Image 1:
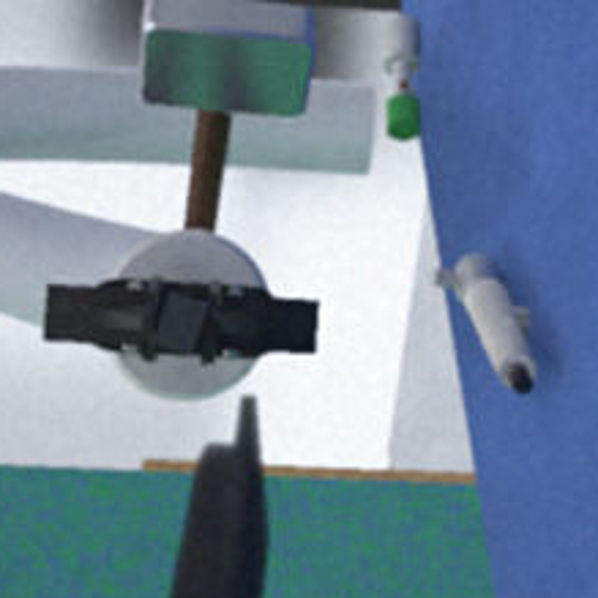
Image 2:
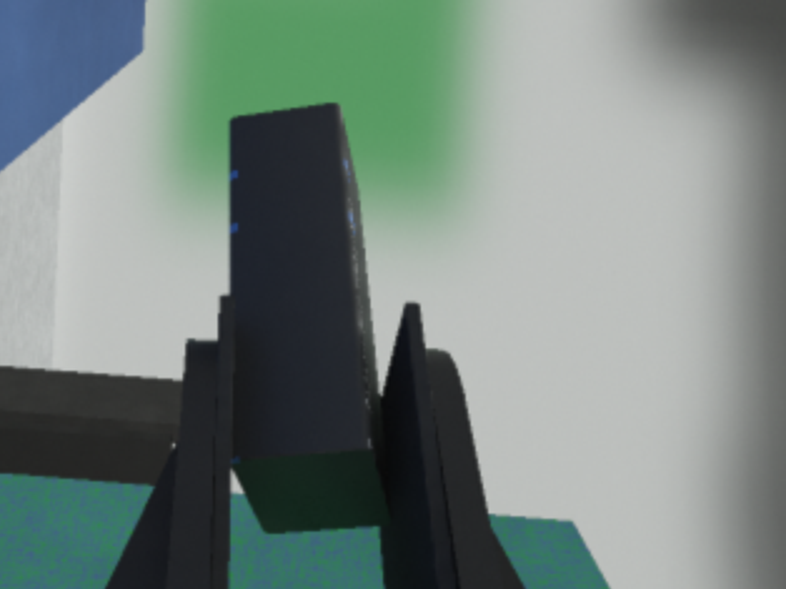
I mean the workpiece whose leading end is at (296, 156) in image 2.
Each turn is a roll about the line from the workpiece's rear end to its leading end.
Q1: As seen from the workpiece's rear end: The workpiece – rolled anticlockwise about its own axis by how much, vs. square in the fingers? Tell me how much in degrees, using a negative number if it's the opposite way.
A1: 14
